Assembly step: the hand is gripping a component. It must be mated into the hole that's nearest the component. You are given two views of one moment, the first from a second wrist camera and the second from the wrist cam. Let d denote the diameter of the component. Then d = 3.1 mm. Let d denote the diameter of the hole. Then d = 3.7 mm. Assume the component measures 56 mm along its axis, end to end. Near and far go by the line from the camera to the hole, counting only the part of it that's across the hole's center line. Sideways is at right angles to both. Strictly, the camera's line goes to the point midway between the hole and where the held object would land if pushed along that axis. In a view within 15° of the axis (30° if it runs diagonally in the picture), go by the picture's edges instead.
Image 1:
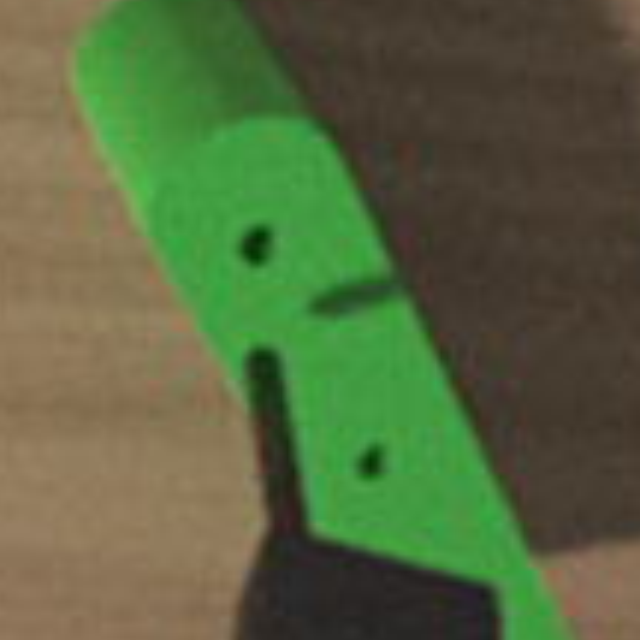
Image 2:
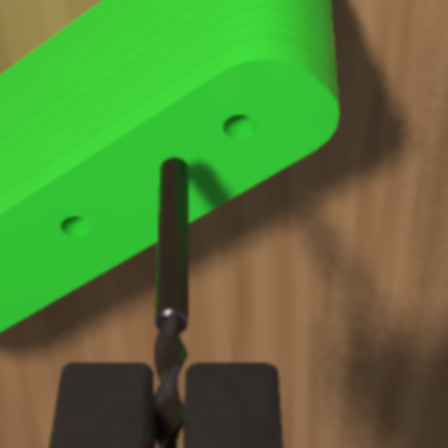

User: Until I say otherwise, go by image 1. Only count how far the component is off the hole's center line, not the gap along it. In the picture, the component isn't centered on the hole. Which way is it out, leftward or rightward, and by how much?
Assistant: Leftward, 4.2 mm
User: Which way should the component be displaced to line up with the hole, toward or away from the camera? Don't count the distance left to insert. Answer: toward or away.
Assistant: toward
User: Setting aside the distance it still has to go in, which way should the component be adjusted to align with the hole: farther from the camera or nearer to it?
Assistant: Nearer
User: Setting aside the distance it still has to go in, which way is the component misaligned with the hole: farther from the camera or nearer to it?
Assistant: Farther
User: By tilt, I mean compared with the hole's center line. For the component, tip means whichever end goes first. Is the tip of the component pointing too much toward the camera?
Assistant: No
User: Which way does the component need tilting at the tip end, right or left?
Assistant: Left
